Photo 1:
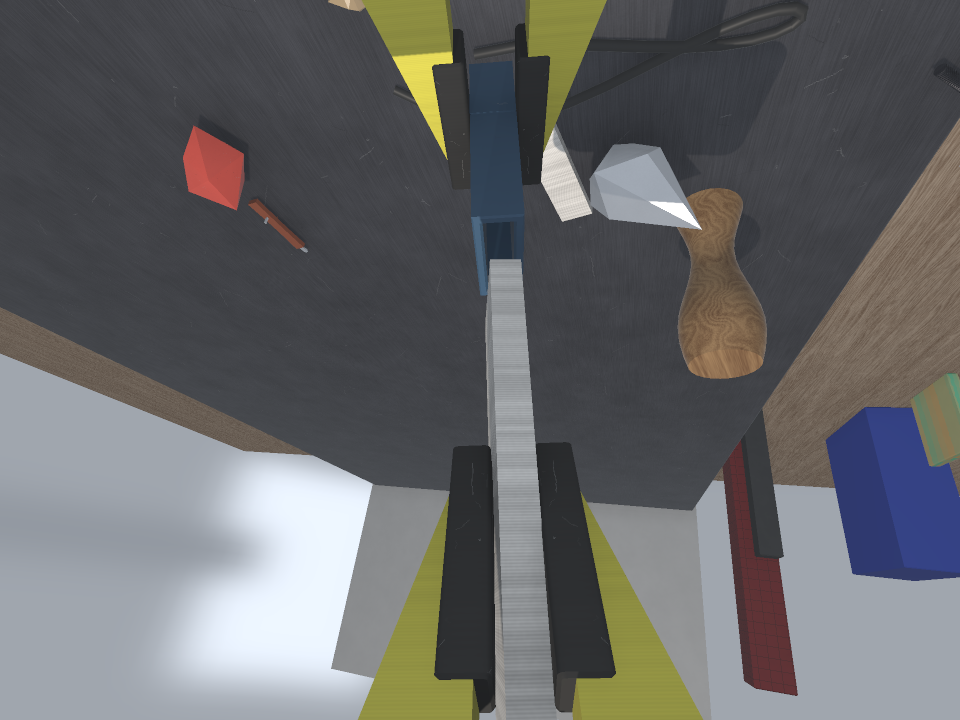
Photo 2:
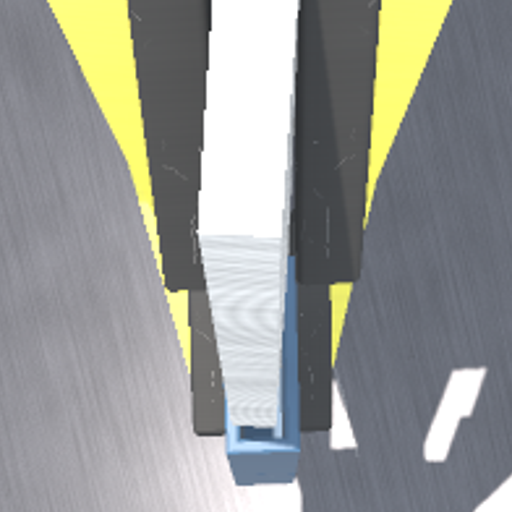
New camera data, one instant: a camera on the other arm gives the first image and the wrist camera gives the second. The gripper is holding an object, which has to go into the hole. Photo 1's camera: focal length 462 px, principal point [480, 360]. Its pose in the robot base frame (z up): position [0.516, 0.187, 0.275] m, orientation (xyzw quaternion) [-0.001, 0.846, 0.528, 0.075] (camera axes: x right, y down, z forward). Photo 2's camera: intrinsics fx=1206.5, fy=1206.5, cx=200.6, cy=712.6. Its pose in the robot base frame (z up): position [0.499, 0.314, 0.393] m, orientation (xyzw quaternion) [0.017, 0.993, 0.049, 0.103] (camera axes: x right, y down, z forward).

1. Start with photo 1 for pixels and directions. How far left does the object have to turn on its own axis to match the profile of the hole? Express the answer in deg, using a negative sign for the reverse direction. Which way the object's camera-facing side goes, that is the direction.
6

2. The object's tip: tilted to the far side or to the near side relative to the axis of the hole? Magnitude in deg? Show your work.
If it were straight, the object would be seen about 56° from end-on
It's seen about 53° from end-on
Its rear end leans 56 - 53 = 3° to the near side, so its tip points to the far side
Answer: Far side, 3 degrees

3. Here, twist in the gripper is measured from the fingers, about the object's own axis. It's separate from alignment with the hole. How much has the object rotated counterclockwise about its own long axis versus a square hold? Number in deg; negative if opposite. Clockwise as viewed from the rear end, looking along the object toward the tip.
-6
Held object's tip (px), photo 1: [501, 294]
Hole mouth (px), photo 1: [499, 260]
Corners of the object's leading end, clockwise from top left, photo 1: [489, 258], [521, 258], [510, 323], [485, 323]
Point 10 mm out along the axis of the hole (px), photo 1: [501, 294]
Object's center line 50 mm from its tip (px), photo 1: [512, 516]
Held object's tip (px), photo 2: [259, 341]
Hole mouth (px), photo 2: [260, 355]
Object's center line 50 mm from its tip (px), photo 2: [255, 220]
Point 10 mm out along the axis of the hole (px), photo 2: [259, 341]
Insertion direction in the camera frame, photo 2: [0.06, -0.10, 0.99]
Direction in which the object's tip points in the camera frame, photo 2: [0.06, -0.05, 1.00]
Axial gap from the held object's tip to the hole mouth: 9.9 mm
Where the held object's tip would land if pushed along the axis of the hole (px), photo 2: [260, 355]
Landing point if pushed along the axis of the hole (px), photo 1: [499, 260]
